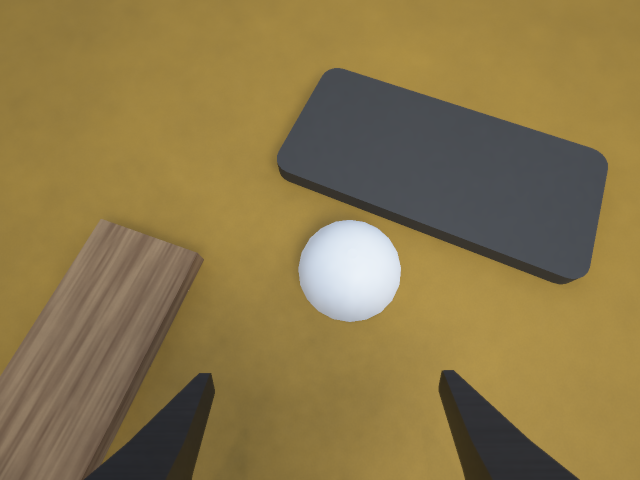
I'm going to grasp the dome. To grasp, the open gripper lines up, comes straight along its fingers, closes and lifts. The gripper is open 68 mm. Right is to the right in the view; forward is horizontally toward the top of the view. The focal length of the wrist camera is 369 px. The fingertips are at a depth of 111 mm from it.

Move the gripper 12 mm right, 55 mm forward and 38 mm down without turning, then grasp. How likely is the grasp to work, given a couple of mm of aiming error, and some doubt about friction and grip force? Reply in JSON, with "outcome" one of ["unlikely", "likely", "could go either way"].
{"outcome": "unlikely"}

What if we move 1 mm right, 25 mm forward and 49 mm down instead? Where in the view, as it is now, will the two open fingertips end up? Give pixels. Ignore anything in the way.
(251, 324) and (403, 322)

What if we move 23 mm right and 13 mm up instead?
(283, 380) and (538, 378)
